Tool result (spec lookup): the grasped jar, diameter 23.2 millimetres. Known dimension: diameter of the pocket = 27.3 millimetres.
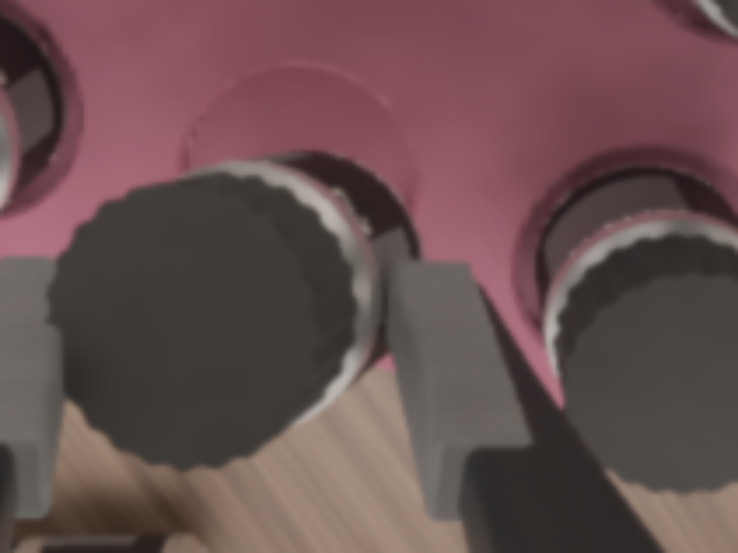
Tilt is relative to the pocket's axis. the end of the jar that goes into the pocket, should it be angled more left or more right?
left
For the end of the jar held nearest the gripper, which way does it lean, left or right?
left
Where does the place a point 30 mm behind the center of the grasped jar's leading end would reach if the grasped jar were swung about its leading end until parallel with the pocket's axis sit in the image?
(281, 383)
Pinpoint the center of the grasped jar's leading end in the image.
(315, 264)
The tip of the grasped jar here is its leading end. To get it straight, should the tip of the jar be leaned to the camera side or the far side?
Lean it 7° to the camera side.
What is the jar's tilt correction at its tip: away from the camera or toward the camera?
The tip needs 7° toward the camera.
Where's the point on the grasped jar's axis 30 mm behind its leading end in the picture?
(215, 311)
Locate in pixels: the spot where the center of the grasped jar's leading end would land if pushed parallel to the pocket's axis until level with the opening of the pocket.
(333, 204)
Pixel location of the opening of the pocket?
(295, 185)
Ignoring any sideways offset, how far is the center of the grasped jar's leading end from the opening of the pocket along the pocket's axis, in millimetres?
22.0 mm
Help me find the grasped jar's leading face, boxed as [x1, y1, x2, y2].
[227, 170, 408, 357]
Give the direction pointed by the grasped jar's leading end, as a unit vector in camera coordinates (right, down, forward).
[0.36, -0.19, 0.92]
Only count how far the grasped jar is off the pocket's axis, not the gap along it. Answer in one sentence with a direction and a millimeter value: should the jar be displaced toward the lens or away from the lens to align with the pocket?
It should be displaced 0.6 mm toward the lens.
